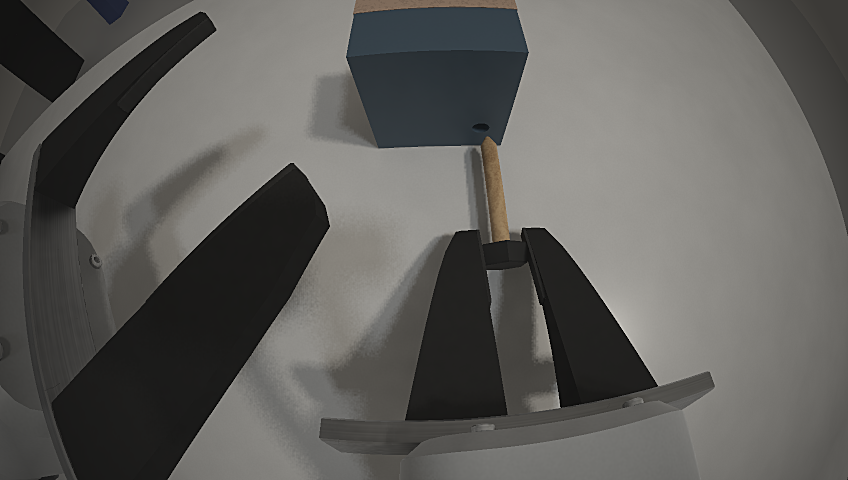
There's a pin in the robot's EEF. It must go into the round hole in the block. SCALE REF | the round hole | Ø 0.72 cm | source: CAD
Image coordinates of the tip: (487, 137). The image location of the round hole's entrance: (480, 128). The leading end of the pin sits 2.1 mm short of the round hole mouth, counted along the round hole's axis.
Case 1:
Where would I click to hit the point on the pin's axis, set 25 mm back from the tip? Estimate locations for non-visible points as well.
(495, 192)
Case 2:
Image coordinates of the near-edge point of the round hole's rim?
(480, 123)
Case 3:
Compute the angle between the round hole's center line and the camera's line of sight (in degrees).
58
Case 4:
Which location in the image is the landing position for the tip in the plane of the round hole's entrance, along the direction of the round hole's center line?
(486, 133)
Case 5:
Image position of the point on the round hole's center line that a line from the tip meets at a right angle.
(481, 132)
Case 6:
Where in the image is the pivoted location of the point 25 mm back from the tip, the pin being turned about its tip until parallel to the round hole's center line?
(492, 192)
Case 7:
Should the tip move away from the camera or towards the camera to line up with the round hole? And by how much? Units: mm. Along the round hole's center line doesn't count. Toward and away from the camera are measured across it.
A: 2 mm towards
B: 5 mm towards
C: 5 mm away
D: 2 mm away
B
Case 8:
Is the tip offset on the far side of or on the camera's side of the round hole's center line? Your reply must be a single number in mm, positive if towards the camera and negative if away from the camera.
-5
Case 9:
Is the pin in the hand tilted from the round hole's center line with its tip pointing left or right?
Left
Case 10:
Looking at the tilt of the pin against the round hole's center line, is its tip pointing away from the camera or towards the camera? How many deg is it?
1 degree away
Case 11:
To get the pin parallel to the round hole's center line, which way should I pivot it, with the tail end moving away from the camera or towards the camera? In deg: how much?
1 degree away
